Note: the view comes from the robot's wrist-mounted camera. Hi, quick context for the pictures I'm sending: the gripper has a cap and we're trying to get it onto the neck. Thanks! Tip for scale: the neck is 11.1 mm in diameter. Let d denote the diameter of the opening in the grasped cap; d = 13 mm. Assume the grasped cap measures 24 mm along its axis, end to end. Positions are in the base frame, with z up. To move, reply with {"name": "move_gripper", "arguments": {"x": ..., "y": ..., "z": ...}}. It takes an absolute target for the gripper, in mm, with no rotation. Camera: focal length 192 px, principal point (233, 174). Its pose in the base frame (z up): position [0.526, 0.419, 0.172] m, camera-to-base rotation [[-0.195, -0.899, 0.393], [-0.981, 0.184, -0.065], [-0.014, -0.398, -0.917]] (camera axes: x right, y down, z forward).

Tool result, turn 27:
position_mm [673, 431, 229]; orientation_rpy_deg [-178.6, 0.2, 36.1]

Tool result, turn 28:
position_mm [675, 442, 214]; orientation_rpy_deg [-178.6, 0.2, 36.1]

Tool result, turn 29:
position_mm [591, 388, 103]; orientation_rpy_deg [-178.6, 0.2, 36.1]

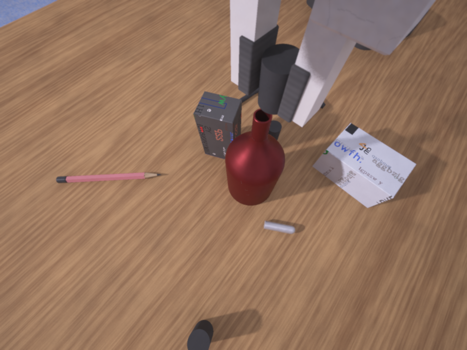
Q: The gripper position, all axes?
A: [591, 388, 103]
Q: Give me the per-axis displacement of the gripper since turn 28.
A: [-84, -54, -111]
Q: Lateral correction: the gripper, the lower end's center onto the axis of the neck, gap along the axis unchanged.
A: {"name": "move_gripper", "arguments": {"x": 595, "y": 391, "z": 103}}
